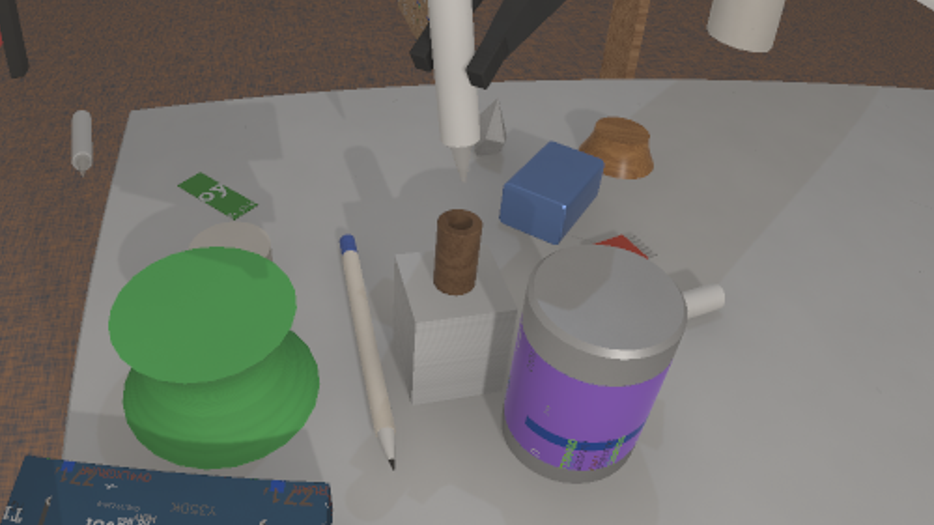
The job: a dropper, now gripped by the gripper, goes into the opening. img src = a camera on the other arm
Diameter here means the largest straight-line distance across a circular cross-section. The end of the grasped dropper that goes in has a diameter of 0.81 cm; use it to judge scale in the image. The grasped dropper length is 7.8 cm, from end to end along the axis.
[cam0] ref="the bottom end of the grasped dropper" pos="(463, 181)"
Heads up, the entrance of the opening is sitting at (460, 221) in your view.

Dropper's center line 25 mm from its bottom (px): (458, 115)
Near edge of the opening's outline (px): (459, 229)
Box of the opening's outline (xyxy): [447, 214, 473, 229]
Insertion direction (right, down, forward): [-0.07, 0.76, 0.64]
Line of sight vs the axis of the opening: 53°
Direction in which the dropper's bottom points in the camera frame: [0.07, 0.81, 0.58]
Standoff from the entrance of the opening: 16.8 mm
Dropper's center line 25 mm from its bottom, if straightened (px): (469, 118)
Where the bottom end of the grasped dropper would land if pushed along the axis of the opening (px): (459, 219)
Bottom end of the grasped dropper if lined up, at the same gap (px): (463, 183)
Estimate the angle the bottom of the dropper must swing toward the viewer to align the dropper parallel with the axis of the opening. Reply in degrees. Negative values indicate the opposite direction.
-4
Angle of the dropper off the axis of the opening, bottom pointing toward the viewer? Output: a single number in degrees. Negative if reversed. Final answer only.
4
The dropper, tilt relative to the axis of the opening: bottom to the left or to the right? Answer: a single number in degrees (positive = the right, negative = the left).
9
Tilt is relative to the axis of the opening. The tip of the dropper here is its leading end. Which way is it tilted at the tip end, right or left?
right
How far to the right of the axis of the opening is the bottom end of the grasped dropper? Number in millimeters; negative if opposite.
-0.2
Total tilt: 10°
